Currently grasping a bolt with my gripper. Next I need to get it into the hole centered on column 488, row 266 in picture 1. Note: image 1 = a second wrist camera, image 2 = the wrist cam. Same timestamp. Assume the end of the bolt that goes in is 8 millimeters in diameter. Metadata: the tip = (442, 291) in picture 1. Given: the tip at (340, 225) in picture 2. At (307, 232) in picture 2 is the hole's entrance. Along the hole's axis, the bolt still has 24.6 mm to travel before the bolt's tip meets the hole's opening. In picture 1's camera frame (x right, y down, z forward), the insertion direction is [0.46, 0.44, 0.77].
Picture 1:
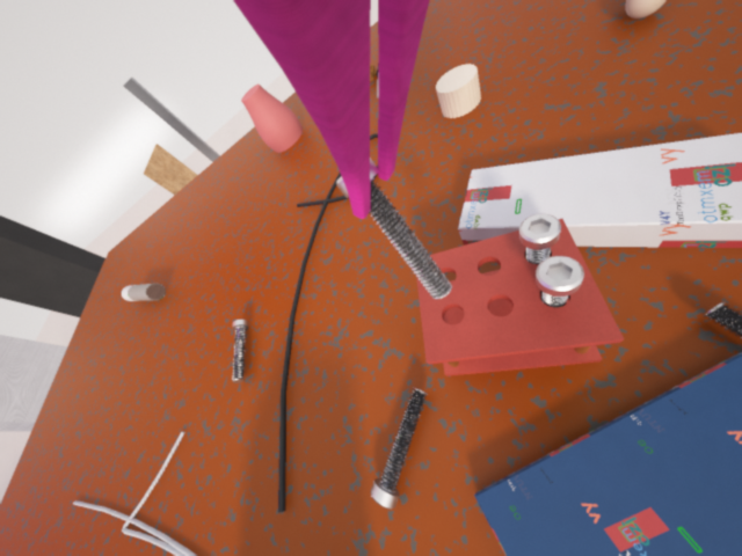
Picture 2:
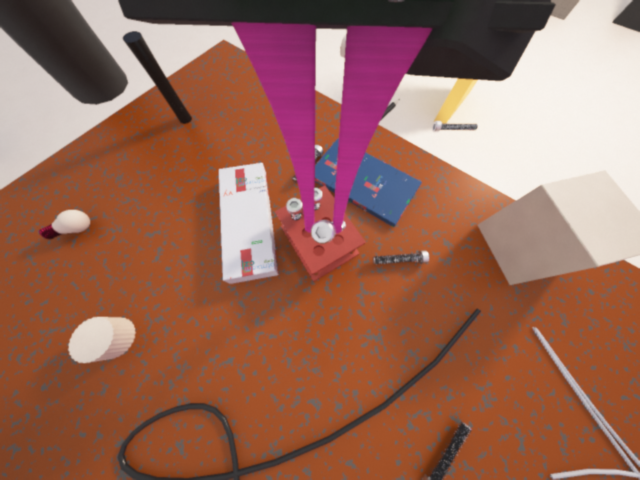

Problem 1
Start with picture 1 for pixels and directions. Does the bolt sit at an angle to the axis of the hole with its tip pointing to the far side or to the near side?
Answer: near side
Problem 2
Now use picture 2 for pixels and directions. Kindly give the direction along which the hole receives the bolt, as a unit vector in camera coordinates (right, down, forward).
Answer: [0.00, 0.35, 0.94]
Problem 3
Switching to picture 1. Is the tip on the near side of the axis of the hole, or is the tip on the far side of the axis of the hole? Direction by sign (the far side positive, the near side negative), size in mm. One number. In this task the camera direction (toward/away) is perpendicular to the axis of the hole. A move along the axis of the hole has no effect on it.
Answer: -17
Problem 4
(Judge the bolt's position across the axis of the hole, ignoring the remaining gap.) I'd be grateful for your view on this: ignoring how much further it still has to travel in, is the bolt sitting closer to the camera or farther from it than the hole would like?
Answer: closer
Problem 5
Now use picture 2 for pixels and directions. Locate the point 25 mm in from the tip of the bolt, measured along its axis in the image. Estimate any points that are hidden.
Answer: (332, 228)
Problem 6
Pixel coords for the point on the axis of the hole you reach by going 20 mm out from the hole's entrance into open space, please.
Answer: (305, 222)
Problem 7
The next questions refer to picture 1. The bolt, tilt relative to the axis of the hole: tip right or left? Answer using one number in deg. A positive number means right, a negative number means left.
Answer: +11
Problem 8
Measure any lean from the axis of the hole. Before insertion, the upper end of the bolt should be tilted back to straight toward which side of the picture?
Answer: Right
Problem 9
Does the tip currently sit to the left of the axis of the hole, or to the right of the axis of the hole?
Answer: left
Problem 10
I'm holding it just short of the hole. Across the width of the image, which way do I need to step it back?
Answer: To the right.
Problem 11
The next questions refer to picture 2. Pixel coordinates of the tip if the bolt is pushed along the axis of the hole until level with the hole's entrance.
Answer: (337, 237)
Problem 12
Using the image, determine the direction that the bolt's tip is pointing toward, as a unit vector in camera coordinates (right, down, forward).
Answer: [0.28, -0.14, 0.95]
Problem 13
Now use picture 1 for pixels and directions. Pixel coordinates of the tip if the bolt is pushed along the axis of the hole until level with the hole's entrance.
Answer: (456, 315)
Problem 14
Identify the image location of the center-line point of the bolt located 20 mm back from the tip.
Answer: (409, 248)
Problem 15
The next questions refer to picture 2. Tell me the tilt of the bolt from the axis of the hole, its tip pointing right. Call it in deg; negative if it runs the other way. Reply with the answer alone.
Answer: +15
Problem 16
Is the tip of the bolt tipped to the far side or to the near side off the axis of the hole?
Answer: far side
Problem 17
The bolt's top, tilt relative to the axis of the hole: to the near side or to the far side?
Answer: near side
